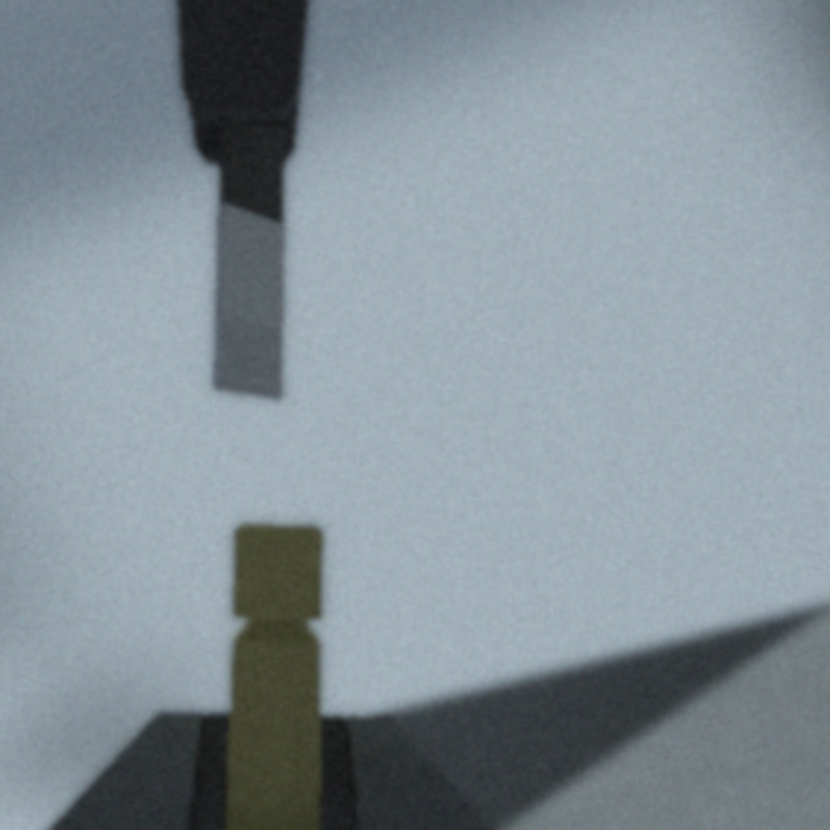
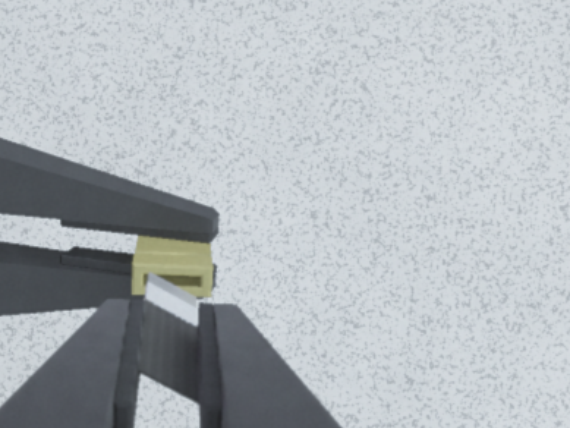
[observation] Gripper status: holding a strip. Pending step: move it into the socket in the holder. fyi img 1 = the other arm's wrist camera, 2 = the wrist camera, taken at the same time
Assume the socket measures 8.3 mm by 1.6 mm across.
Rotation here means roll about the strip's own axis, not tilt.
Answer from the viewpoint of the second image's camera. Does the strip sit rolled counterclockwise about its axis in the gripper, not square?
No
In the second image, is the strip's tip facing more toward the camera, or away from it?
Away
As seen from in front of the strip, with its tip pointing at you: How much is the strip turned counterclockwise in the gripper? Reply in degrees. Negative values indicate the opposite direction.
28
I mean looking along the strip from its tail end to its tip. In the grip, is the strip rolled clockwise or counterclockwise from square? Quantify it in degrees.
28° clockwise
